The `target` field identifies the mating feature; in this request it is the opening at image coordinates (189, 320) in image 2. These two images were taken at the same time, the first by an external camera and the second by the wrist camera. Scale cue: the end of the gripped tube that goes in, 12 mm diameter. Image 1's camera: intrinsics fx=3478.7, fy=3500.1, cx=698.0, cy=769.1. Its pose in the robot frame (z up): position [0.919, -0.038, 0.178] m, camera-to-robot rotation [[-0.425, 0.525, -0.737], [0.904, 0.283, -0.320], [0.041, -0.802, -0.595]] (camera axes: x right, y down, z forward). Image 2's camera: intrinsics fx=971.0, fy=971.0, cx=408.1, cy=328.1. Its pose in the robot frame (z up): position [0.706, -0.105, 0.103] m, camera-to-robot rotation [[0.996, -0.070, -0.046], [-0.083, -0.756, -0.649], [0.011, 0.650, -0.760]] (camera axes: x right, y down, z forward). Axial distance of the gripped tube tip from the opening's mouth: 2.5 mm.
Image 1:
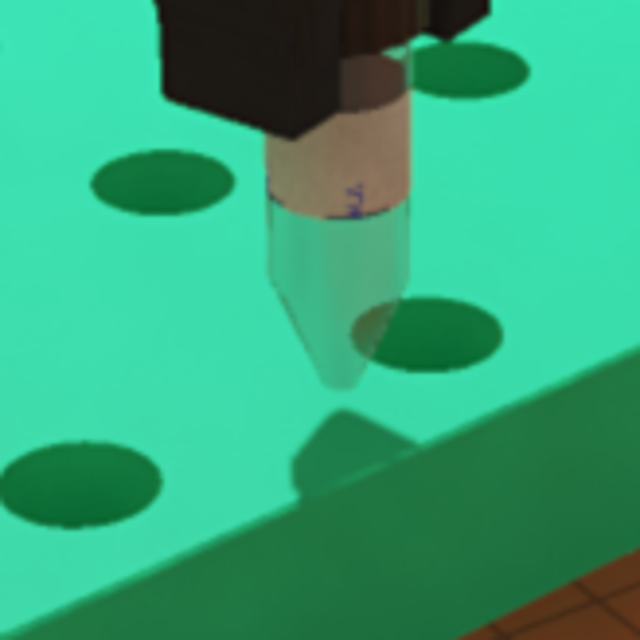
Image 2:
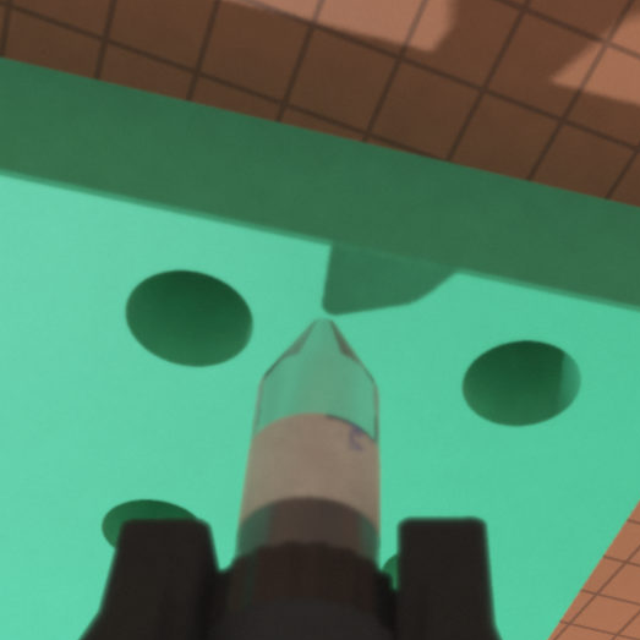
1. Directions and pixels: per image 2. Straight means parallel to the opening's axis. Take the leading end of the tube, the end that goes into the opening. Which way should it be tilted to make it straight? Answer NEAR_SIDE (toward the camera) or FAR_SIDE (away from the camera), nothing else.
NEAR_SIDE

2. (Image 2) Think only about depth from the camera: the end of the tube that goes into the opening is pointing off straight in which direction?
Away from the camera
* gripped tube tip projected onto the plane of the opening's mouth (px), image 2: (324, 313)
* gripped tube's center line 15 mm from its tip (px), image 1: (338, 228)

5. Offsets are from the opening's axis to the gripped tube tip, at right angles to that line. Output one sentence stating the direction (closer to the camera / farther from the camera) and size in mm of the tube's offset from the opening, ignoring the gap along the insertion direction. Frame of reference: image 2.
The tube is 4.1 mm closer to the camera.
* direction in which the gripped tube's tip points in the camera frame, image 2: [-0.02, -0.63, 0.78]
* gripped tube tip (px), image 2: (323, 328)
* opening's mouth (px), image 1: (427, 334)
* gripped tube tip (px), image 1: (340, 382)
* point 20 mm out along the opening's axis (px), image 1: (425, 130)
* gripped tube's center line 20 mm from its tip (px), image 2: (313, 467)
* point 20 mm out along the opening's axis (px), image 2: (155, 457)
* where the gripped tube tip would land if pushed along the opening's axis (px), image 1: (340, 407)

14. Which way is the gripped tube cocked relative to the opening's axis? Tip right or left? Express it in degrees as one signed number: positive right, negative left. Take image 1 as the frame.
-1
